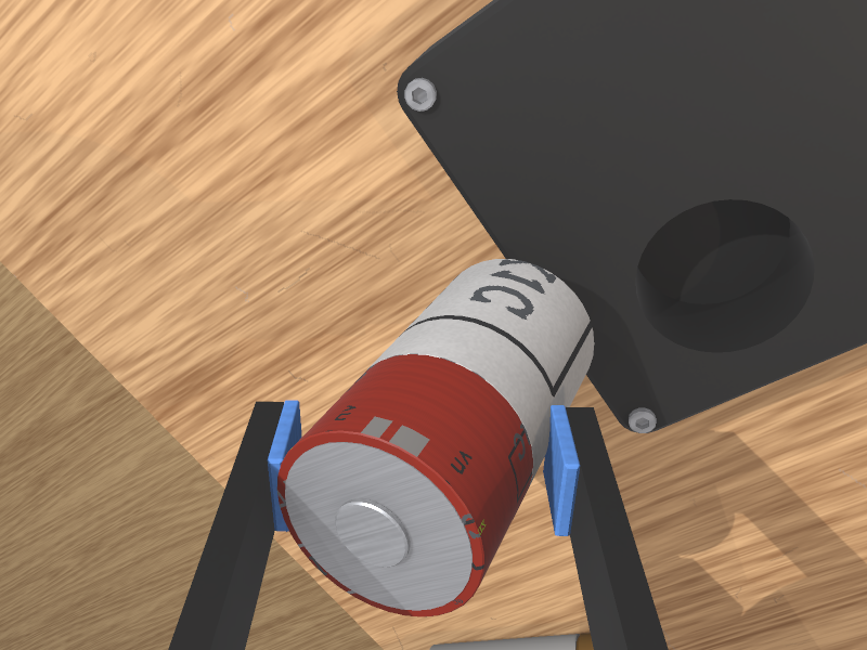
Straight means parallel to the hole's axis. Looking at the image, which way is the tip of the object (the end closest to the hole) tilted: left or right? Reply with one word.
right
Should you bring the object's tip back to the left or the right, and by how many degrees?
The left, 13°
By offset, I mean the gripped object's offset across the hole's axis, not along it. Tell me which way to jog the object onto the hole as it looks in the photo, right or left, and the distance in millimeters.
Right, 41.8 millimeters
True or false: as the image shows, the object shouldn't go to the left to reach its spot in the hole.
True
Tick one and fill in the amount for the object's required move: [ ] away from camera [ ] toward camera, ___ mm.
Toward camera, 2.8 mm
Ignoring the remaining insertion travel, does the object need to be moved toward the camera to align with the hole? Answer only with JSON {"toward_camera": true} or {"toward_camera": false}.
{"toward_camera": true}
